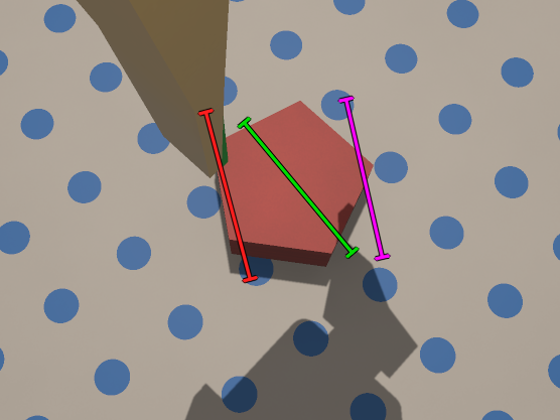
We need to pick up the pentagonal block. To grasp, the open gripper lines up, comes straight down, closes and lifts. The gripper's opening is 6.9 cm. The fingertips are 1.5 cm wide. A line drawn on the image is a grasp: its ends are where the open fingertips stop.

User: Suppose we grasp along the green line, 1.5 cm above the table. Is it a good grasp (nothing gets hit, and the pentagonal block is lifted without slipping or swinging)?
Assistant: Yes
